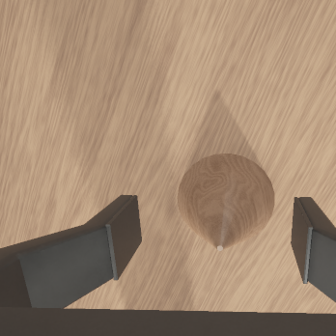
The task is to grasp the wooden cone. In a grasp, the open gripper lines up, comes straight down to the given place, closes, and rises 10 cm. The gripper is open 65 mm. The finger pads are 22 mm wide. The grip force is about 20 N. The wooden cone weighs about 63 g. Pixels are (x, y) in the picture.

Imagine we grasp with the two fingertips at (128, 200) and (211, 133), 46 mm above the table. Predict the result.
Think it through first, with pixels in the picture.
Way in: clear.
Between the pads: nothing. They close 25 mm to the side of it.
Answer: The fingers miss it, and close on air.
